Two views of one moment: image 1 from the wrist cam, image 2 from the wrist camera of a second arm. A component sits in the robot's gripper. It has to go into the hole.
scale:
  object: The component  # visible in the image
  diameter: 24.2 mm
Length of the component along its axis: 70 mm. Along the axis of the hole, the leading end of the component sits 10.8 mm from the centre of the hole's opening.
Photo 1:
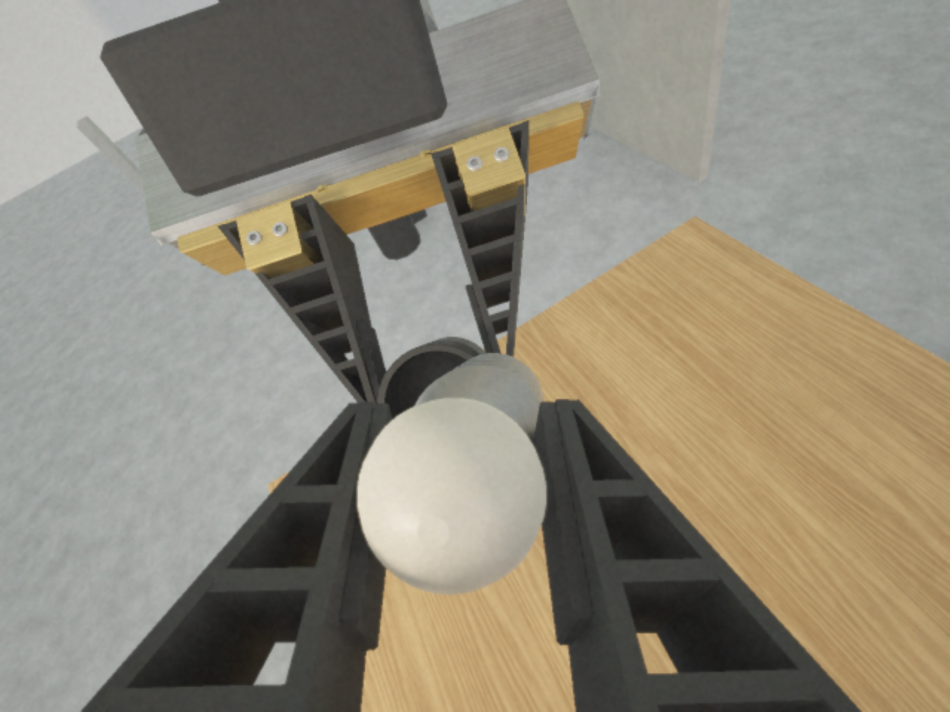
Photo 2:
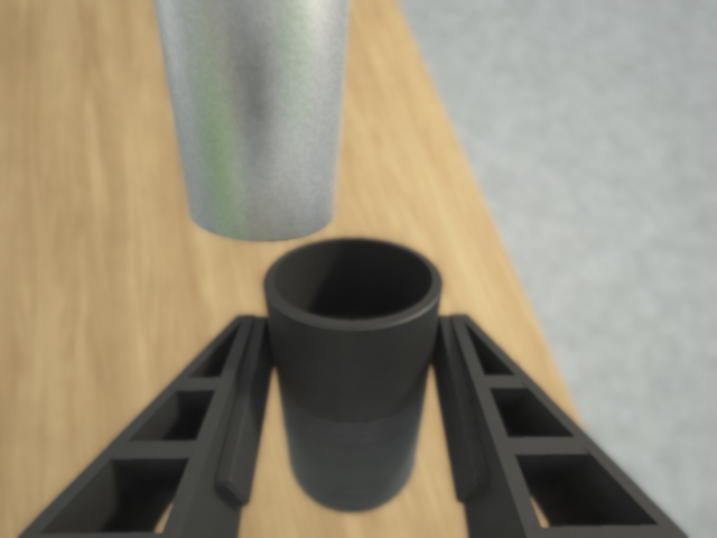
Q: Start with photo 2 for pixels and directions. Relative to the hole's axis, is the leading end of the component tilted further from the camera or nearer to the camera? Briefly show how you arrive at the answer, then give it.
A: If it were straight, the component would be seen about 70° from end-on
It's seen about 68° from end-on
Its tail end leans 70 - 68 = 2° nearer to the camera, so its leading end points further from the camera
=> Further
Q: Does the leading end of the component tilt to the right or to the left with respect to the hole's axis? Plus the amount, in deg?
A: 5 deg left
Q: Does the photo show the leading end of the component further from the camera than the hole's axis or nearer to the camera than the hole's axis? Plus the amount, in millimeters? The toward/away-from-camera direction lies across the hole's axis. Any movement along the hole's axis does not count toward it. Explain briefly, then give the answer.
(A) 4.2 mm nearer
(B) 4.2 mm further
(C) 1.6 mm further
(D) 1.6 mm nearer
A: Photo 2: leading end at (265, 211), hole at (353, 271)
Photo 1: leading end at (494, 401), hole at (437, 403)
Let g be the gap along the axis, d the offset away from photo 2's camera, and s the offset to the right in photo 2
s ≈ -15.0 mm
In photo 2 it looks 10.4 mm out along the axis: 0.87 g + 0.5 d + 0.07 s = 10.4
In photo 1 it looks 11.6 mm across the axis (right is positive): 0.84 d - 0.54 s = 11.6
Solving: g = 10.8 mm, d = 4.2 mm
=> B
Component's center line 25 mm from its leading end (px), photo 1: (483, 424)
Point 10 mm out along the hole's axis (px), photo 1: (432, 411)
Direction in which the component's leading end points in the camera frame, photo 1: [0.12, -0.08, 0.99]
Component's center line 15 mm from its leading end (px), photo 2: (261, 119)
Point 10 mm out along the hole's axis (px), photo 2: (353, 221)
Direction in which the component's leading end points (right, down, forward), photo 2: [-0.10, 0.85, 0.52]
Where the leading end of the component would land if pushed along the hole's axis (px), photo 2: (272, 265)
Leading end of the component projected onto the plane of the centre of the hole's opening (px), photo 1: (493, 394)
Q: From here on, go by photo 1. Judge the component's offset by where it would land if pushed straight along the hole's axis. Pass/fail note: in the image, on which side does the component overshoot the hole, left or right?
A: Right
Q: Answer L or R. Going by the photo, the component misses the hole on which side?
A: R
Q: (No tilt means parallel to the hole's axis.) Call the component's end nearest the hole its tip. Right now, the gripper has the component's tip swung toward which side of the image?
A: Right
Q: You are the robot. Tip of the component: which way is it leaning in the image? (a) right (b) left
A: a
